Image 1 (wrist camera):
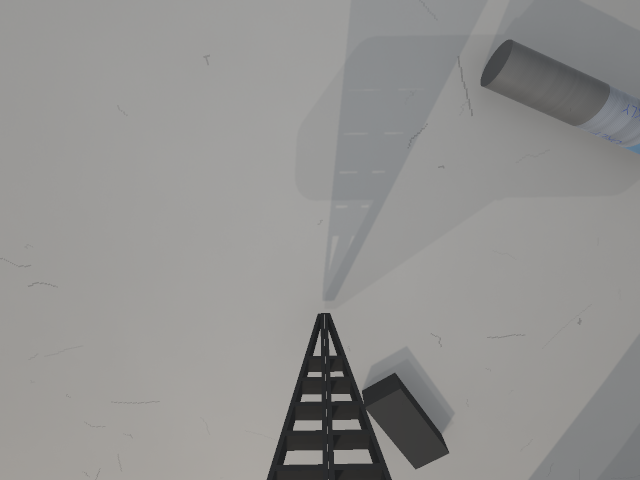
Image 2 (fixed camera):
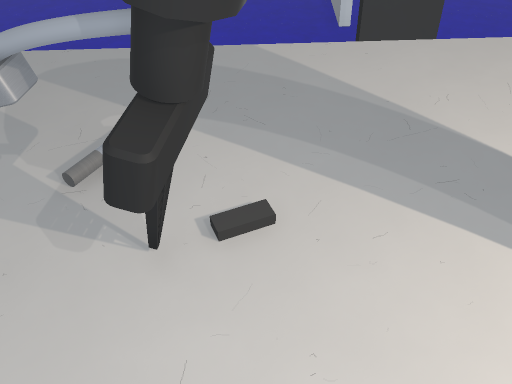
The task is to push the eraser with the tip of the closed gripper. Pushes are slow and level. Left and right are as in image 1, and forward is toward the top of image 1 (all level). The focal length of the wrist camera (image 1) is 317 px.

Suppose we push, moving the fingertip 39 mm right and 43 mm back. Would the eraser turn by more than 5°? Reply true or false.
true
